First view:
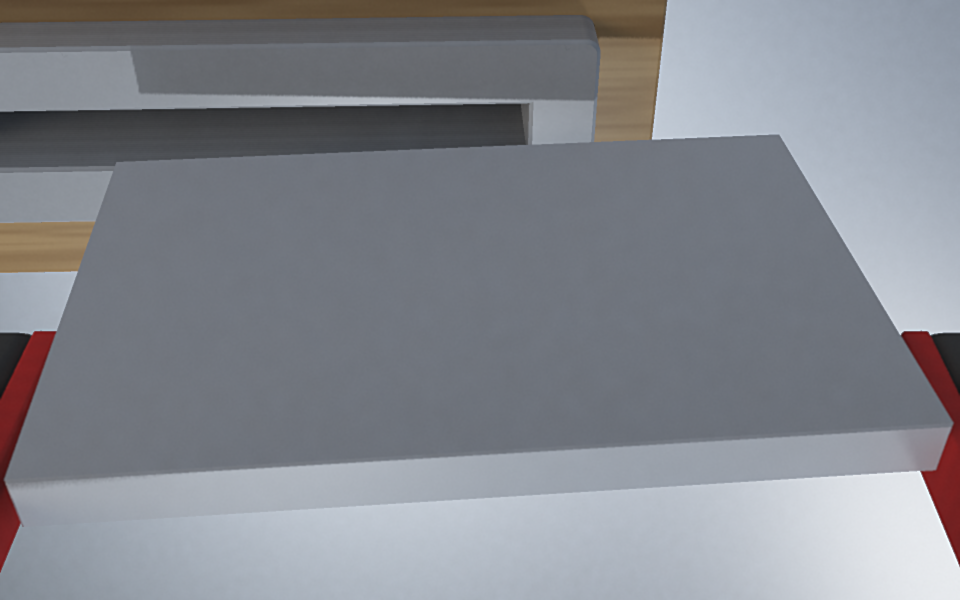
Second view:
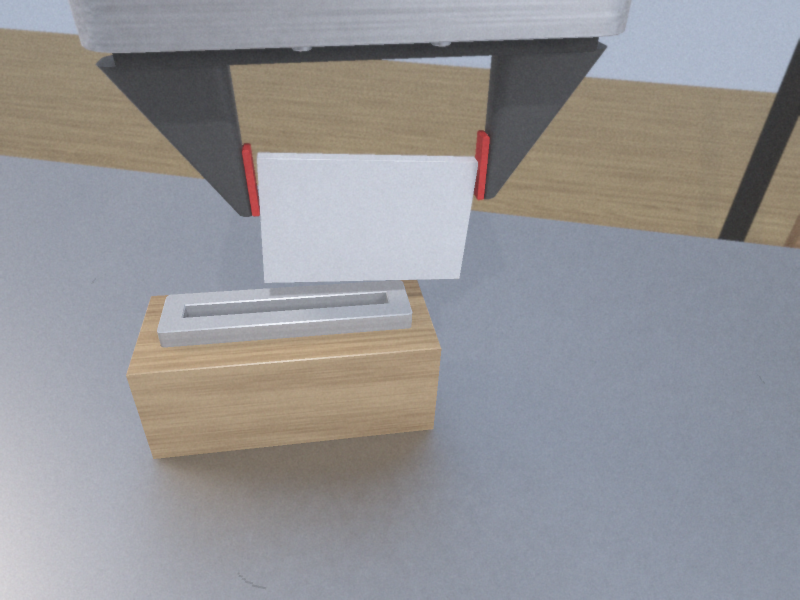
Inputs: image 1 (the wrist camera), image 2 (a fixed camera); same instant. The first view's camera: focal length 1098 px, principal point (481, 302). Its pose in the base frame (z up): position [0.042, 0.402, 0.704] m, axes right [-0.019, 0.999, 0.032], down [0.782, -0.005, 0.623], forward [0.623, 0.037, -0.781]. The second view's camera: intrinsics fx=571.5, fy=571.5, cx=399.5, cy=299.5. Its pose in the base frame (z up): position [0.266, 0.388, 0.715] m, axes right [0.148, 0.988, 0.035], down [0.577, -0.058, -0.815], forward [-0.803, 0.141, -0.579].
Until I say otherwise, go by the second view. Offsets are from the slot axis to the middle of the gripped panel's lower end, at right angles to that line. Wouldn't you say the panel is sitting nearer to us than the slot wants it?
No
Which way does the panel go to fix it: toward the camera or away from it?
Toward the camera, 1.9 mm.
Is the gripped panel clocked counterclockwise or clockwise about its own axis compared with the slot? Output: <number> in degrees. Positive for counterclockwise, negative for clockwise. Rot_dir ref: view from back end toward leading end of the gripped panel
0
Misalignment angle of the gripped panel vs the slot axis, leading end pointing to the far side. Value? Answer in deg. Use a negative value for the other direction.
-1
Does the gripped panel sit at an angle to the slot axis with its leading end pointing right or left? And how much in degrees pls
3° left
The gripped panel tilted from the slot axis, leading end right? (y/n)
No
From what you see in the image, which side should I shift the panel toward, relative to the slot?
The left
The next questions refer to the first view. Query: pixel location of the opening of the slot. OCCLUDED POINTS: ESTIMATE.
(210, 138)
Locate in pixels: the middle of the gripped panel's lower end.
(454, 167)
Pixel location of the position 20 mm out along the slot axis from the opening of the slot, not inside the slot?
(176, 246)
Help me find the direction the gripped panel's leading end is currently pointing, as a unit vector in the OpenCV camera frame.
[-0.08, -0.61, 0.79]
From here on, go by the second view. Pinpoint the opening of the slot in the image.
(288, 303)
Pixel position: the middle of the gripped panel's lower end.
(364, 277)
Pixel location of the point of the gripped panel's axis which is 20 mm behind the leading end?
(366, 225)
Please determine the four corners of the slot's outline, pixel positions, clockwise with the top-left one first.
(185, 305), (385, 291), (388, 302), (182, 317)
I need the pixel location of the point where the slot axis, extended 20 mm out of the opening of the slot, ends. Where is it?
(283, 253)
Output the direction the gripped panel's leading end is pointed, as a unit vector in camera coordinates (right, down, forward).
[-0.08, 0.83, 0.56]
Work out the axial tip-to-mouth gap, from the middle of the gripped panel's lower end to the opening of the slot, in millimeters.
8.3
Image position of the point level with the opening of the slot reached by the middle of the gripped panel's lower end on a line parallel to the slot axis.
(364, 297)
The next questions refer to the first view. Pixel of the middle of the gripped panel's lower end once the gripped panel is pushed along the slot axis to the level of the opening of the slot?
(453, 127)
